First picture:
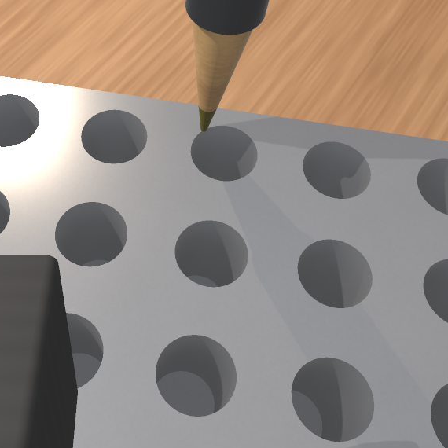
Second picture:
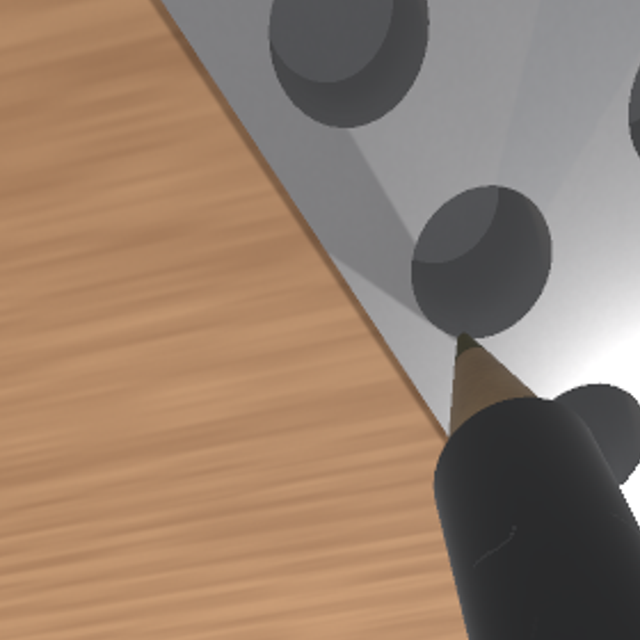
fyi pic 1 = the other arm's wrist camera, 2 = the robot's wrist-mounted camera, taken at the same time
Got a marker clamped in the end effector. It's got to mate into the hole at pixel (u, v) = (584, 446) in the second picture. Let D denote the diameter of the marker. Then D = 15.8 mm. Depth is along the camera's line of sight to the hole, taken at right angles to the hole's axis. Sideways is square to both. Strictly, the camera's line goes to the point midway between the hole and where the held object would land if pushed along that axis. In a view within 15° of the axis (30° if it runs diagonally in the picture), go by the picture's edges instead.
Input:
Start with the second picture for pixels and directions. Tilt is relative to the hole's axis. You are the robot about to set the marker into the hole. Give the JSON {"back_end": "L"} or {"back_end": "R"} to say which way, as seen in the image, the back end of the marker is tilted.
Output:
{"back_end": "L"}
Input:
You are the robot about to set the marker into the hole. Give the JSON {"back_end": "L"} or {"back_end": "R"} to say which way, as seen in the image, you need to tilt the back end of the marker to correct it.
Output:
{"back_end": "R"}
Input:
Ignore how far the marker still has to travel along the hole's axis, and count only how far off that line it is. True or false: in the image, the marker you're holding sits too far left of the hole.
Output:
True
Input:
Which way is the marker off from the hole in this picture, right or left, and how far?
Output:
Left, 6.4 mm
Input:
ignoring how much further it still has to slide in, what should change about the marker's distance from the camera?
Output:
make it farther
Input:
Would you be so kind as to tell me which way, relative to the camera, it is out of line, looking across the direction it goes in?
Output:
Toward the camera
